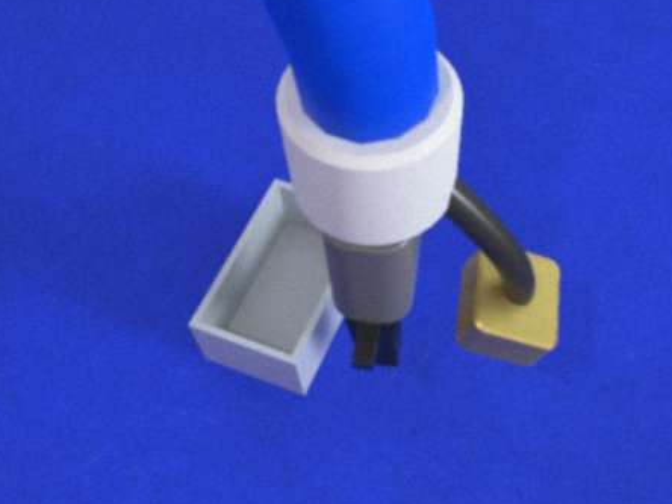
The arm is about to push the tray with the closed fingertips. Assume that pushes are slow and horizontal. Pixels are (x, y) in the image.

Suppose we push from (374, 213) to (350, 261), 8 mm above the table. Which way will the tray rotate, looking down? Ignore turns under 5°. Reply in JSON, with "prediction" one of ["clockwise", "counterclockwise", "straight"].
{"prediction": "clockwise"}
